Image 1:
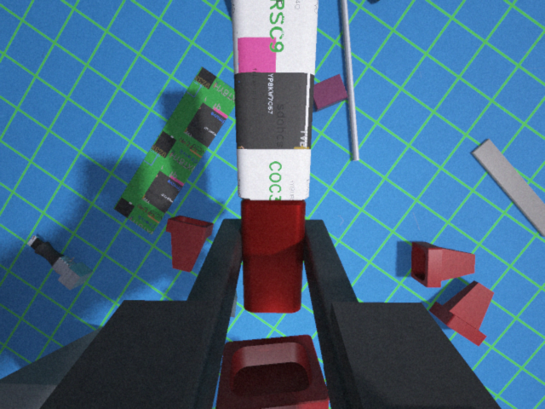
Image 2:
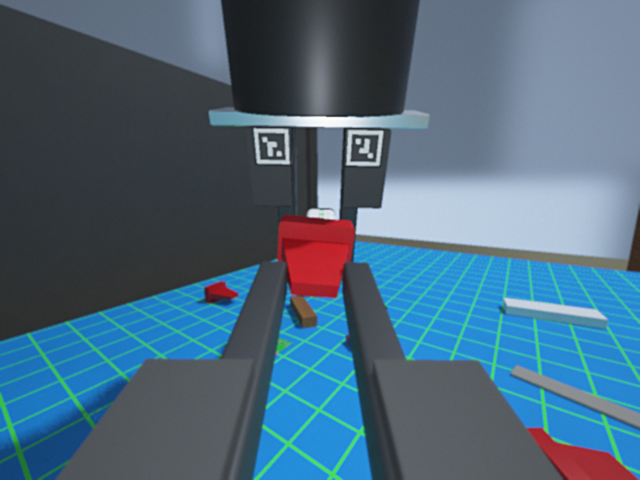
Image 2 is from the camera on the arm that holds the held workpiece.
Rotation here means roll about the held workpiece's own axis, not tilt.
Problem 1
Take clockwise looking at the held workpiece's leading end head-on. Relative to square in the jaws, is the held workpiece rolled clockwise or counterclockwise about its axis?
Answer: counterclockwise
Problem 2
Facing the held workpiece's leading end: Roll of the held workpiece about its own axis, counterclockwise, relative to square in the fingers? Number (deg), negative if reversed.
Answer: 5.0
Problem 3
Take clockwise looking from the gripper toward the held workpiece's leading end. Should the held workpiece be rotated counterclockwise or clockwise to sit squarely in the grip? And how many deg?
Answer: counterclockwise, 5.0 degrees
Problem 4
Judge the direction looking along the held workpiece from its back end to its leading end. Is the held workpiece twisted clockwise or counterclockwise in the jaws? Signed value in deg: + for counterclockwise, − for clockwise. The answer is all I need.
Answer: -5.0
